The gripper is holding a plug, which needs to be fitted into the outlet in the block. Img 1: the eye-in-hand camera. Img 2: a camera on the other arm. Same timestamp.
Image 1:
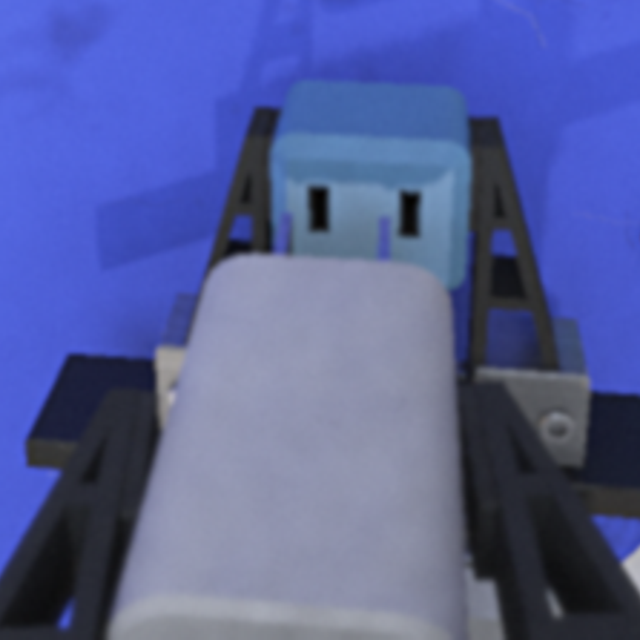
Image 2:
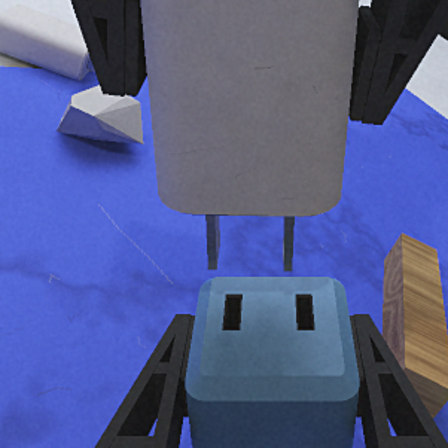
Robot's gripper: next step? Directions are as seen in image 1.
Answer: Shift the plug 3.4 mm right and 2.8 mm farther from the camera. Then guide it straight in.
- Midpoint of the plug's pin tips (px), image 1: [336, 232]
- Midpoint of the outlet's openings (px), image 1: [363, 211]
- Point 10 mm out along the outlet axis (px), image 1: [359, 257]
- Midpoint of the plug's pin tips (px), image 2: [250, 259]
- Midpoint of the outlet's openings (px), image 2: [268, 311]
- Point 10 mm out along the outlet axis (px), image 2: [268, 268]
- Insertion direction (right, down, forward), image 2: [0.00, 0.90, 0.44]
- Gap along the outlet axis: 9.2 mm
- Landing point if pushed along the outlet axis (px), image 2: [251, 297]
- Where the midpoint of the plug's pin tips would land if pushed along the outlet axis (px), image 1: [341, 191]
